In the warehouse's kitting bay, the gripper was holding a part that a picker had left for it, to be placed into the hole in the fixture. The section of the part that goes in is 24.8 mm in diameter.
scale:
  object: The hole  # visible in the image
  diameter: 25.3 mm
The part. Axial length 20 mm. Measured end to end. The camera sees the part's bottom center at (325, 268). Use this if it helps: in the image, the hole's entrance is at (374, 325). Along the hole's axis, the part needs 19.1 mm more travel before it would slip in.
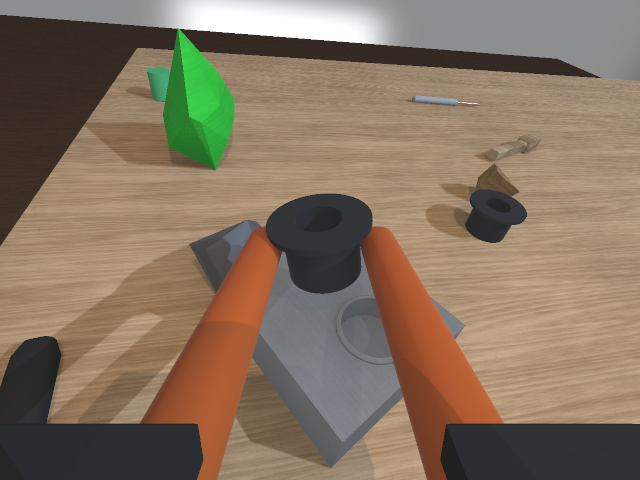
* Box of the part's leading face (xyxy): [290, 247, 361, 293]
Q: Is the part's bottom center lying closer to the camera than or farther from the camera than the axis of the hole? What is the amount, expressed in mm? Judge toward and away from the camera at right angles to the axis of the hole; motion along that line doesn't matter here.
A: Farther, 3.1 mm
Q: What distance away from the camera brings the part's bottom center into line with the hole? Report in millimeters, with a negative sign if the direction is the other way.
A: -3.1
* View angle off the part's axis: 50 degrees
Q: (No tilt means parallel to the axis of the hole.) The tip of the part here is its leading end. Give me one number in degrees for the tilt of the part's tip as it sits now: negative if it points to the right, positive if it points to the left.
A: -14°
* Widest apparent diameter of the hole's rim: 71 px
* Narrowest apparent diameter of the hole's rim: 56 px
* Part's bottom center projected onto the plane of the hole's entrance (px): (319, 301)
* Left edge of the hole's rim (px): (341, 315)
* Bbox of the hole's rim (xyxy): [341, 298, 408, 357]
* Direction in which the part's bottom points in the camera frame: [0.11, 0.82, 0.56]
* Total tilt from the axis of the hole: 15 degrees
